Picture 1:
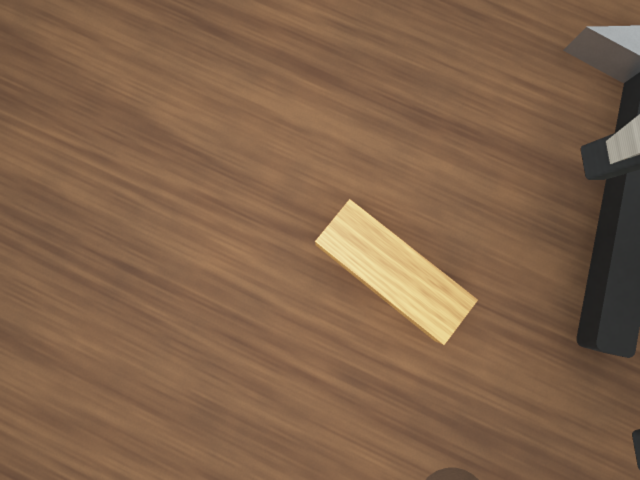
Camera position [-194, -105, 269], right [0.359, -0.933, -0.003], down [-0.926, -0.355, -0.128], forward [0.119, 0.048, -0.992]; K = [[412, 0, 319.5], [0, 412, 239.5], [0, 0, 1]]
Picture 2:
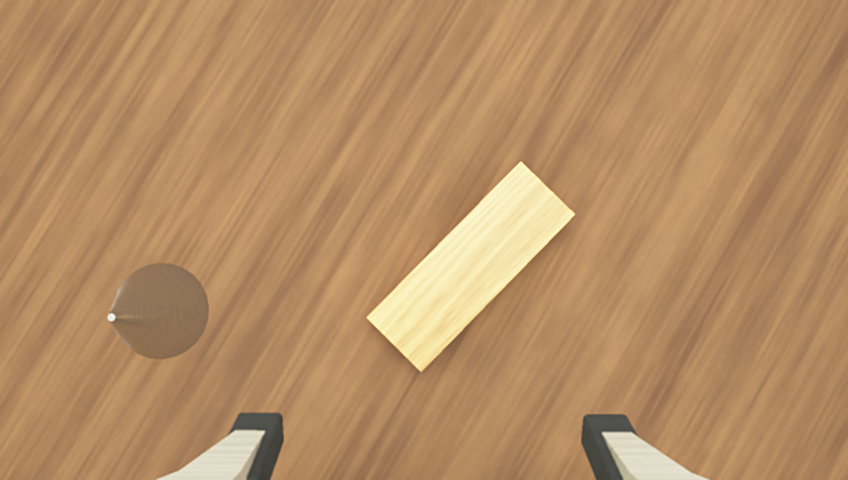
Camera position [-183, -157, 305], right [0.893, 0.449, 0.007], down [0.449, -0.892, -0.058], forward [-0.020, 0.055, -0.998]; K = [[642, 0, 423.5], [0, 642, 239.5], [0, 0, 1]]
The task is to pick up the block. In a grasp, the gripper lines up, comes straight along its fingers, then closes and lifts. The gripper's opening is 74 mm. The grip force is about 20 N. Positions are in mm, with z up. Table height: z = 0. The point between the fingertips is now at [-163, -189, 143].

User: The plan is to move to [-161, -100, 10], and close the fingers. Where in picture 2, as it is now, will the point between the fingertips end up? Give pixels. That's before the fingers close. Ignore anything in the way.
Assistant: [516, 188]

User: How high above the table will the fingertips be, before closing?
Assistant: 10 mm

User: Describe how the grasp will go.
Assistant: It slips out as the fingers close.
